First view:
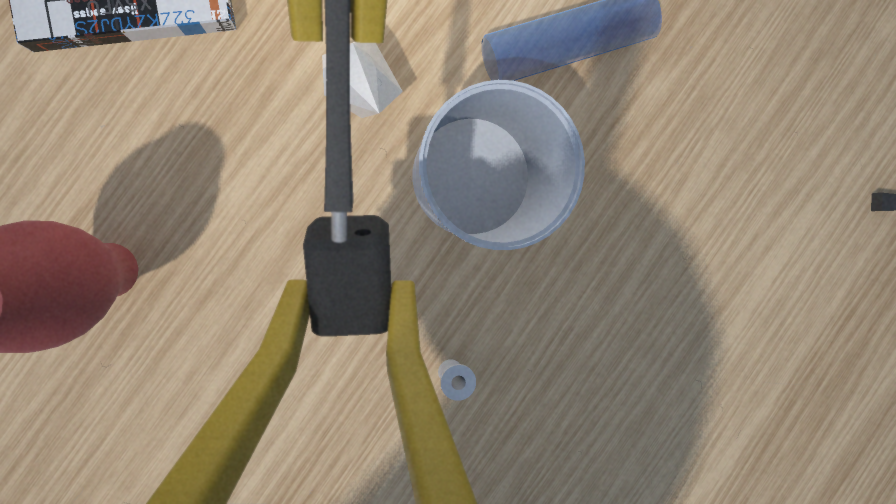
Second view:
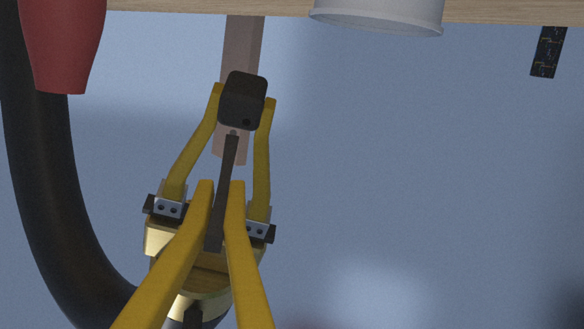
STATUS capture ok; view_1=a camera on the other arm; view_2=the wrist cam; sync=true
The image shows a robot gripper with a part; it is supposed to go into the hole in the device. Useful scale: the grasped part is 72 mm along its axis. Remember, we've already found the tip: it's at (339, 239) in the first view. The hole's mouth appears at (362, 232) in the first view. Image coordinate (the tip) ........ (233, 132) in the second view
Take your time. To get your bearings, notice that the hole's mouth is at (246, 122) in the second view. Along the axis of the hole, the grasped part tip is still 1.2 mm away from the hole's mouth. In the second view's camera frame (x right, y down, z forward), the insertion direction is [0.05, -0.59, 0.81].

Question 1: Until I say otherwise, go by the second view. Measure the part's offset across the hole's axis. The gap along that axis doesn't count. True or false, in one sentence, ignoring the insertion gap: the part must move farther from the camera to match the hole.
False, it must not move farther from the camera.

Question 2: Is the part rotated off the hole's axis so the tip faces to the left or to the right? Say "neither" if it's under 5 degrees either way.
neither
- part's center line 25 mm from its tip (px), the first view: (338, 132)
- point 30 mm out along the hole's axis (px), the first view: (355, 107)
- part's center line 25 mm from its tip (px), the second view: (227, 163)
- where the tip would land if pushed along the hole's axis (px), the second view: (233, 131)
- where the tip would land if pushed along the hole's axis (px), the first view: (339, 244)
